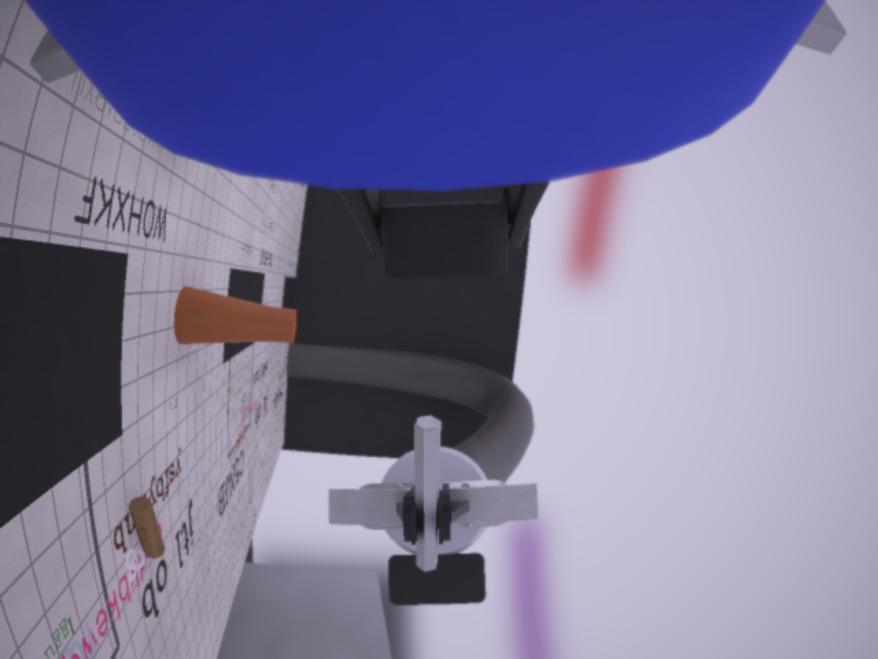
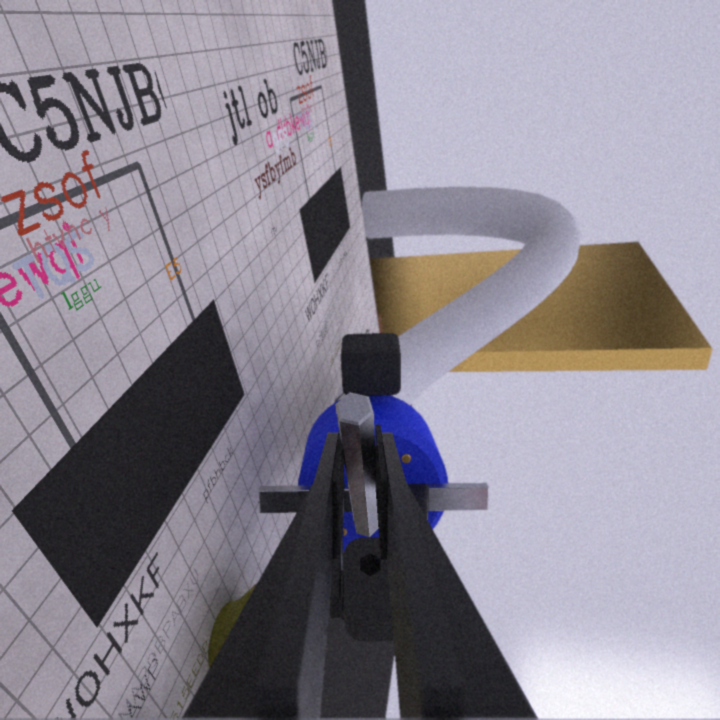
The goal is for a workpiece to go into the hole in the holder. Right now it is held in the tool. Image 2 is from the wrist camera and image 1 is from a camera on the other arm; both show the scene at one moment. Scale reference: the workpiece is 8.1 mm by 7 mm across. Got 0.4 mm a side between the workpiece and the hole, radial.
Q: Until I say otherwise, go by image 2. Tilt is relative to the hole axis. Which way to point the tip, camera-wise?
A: Toward the camera.

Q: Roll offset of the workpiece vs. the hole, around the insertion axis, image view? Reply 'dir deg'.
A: ccw 11.9

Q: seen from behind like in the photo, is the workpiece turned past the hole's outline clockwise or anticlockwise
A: anticlockwise

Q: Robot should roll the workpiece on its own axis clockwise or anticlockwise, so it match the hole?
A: clockwise

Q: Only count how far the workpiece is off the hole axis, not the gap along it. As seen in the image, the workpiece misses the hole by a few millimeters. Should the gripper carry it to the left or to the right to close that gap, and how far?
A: To the right, 1.8 mm

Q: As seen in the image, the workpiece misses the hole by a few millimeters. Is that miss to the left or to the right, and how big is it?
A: To the left, 1.8 mm

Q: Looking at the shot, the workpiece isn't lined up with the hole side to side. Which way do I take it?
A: Right

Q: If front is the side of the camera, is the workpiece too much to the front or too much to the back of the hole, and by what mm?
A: Too much to the front, 8.3 mm.

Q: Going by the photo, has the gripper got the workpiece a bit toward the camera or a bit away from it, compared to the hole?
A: A bit toward the camera, 8.3 mm.

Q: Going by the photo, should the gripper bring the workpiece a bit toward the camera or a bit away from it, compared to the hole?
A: A bit away from the camera, 8.3 mm.

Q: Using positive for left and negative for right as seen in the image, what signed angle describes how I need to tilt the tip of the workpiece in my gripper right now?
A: 2.6°

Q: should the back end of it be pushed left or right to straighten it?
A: right
